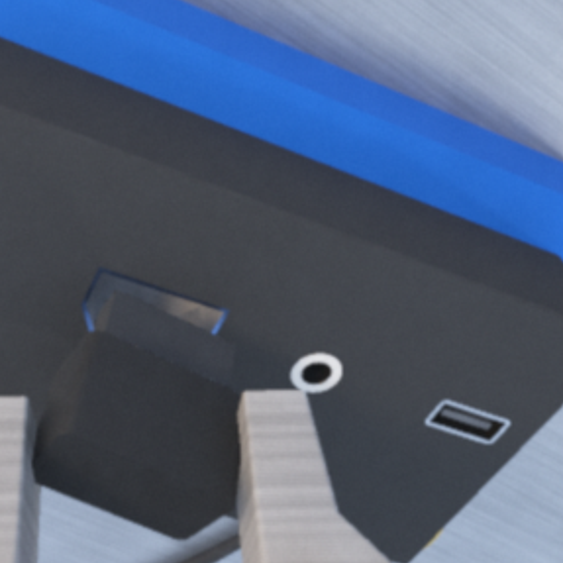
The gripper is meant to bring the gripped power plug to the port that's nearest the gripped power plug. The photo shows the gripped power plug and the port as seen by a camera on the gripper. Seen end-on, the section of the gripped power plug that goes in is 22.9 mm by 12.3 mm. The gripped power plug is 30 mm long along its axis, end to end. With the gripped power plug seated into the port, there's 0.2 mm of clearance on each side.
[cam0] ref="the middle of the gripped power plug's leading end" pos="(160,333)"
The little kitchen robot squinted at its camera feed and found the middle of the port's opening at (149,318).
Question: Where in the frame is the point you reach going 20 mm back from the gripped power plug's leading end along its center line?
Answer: (139,432)
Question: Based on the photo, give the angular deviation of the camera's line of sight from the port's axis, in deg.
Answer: 38
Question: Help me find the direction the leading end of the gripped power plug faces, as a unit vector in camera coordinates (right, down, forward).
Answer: [0.20, -0.71, 0.68]
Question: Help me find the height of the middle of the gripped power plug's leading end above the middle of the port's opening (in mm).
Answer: 3
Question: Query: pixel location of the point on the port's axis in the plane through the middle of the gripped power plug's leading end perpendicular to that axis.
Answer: (150,331)
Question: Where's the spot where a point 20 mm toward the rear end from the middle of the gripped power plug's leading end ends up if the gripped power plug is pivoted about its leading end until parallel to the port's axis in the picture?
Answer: (166,416)
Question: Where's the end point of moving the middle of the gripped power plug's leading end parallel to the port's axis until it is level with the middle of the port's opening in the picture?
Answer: (159,321)
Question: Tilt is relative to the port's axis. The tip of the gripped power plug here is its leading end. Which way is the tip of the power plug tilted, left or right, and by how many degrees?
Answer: Right, 13 degrees
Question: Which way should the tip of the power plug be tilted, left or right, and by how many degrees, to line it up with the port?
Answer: Left, 13 degrees
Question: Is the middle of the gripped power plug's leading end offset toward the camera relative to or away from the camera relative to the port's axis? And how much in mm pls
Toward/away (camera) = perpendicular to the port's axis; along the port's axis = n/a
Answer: 1 mm away
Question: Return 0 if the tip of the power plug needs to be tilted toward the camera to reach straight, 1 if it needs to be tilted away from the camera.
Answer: 1
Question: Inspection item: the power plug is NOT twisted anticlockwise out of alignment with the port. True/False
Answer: True
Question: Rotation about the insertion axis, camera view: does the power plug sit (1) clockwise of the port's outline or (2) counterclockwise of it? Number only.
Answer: 1
